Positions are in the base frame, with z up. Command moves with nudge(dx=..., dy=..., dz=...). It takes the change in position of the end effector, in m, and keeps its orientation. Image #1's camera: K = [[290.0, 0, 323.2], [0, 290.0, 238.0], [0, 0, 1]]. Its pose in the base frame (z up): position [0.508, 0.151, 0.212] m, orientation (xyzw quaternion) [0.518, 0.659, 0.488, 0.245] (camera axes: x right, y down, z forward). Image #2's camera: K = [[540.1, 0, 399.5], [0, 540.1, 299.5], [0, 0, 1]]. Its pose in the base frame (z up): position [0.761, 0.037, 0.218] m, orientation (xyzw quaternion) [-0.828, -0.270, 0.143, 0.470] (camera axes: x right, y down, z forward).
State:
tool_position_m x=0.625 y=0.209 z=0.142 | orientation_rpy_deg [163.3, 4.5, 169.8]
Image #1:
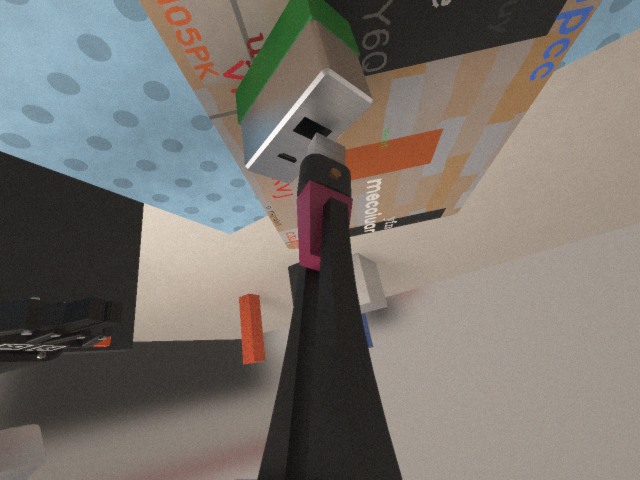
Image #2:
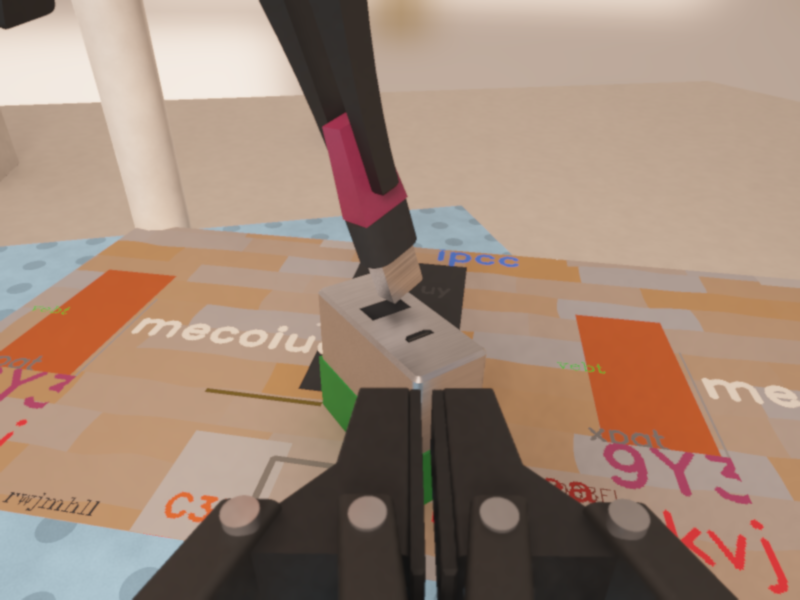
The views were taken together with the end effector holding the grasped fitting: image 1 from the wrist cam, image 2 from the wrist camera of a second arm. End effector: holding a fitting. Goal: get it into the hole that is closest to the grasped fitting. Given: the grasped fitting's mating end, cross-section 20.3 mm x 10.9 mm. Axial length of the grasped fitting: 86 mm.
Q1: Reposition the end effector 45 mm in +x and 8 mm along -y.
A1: nudge(dx=0.045, dy=-0.008, dz=0.000)
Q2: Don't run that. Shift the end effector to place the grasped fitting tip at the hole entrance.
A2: nudge(dx=-0.003, dy=-0.009, dz=-0.008)
